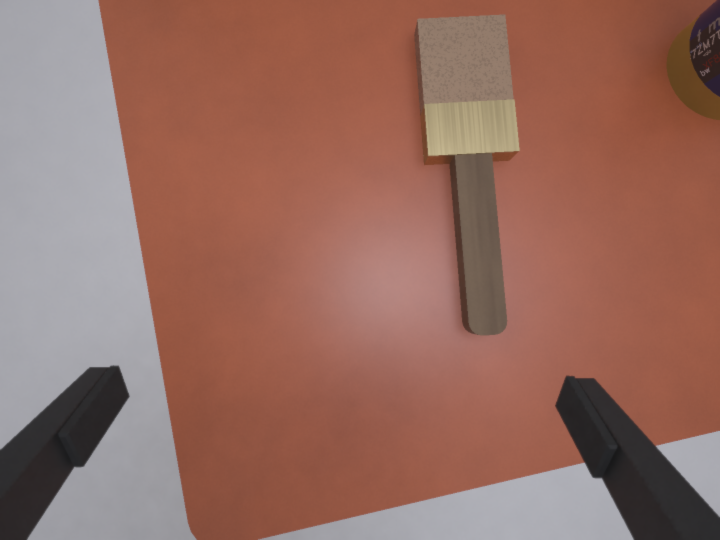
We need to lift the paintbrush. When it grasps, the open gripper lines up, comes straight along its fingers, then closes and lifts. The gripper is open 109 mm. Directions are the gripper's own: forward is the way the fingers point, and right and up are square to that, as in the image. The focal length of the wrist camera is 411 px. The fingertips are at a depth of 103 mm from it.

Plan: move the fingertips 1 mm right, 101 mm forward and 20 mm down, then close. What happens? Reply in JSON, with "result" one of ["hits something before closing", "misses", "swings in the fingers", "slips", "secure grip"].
{"result": "hits something before closing"}

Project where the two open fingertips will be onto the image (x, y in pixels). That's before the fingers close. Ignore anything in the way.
[243, 260] and [466, 265]

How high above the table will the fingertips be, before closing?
4 mm

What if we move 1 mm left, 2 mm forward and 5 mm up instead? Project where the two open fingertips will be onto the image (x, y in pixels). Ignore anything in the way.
[119, 359] and [556, 369]
